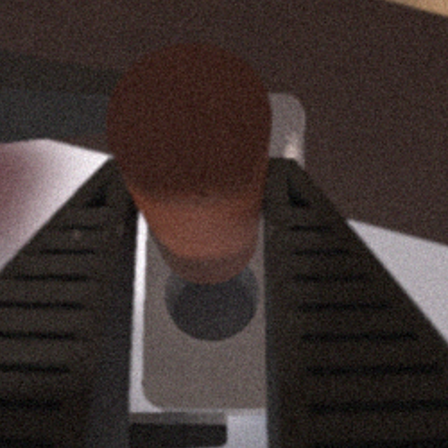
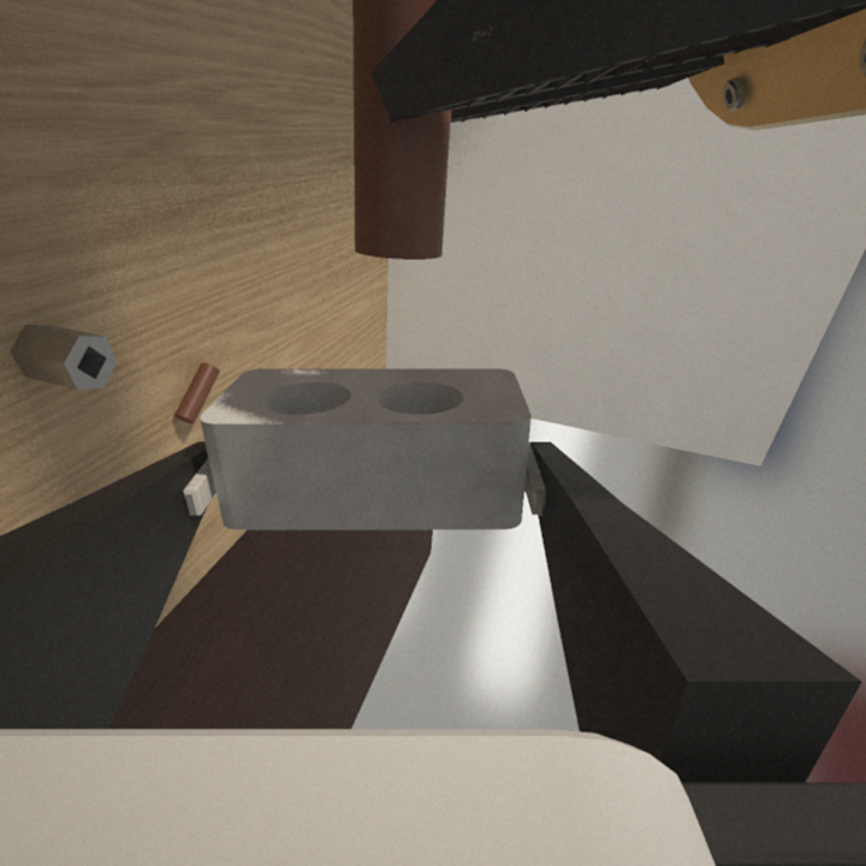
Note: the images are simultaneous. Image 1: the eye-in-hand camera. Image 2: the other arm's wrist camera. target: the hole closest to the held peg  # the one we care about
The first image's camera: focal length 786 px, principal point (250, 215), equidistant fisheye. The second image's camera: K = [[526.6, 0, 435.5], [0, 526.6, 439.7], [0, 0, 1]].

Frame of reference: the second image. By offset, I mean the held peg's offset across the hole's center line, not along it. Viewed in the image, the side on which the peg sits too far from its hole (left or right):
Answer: Left
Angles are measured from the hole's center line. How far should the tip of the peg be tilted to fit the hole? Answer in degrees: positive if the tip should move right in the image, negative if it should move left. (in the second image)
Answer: +3°
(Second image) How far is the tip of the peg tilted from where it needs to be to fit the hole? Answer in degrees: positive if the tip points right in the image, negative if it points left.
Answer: -3°
